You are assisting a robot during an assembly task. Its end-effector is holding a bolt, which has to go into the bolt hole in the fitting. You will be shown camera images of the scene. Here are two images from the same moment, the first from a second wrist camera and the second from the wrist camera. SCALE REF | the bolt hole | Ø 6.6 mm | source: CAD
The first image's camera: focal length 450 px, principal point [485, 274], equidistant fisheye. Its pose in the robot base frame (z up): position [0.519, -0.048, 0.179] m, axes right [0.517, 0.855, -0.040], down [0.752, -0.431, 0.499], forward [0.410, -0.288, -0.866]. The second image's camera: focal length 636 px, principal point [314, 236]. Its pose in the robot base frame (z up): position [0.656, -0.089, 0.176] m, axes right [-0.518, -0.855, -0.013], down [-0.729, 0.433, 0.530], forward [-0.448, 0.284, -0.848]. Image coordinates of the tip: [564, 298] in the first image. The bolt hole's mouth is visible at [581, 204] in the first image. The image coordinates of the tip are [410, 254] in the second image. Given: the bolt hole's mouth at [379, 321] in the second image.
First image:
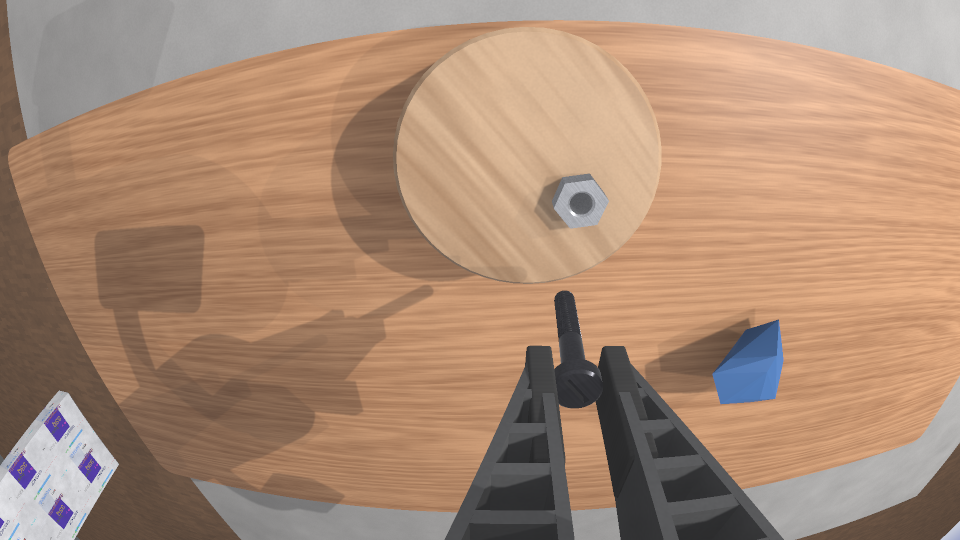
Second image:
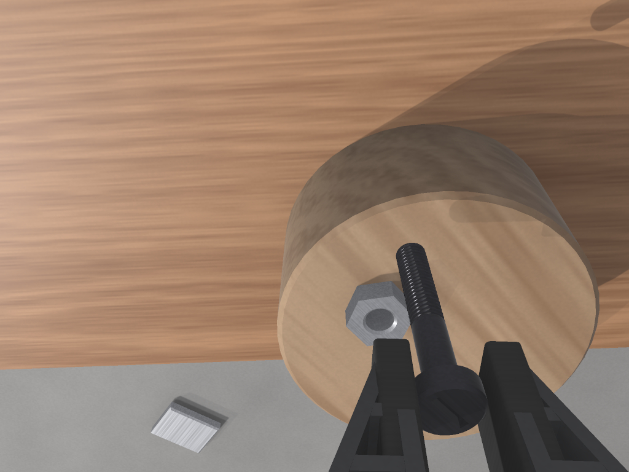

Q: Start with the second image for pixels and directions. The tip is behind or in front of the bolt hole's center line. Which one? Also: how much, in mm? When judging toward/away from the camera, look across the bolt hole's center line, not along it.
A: 23.9 mm in front
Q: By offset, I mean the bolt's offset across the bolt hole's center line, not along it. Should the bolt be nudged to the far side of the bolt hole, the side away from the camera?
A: Yes
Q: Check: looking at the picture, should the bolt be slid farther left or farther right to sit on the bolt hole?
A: Farther left
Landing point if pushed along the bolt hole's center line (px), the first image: [560, 281]
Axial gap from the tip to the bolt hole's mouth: 9.6 mm
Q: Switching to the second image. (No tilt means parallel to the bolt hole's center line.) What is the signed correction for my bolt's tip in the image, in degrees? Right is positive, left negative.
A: 1.5°
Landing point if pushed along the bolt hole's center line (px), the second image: [405, 228]
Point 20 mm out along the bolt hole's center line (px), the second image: [387, 385]
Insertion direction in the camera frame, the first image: [0.04, -0.50, 0.87]
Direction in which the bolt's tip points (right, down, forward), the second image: [-0.02, -0.57, 0.82]
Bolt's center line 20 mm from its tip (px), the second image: [427, 323]
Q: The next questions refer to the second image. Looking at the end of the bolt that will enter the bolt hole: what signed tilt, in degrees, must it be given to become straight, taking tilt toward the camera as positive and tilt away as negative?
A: -3.0°
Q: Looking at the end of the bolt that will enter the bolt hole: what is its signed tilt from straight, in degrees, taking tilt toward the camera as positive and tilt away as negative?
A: 3.0°
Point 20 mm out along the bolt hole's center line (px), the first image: [594, 234]
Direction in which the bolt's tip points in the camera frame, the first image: [0.08, -0.46, 0.89]
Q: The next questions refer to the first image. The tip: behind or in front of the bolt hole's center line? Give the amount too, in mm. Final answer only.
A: 22.3 mm behind
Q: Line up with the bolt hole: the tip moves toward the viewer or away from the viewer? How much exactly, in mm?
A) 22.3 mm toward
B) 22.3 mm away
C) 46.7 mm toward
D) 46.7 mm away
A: A
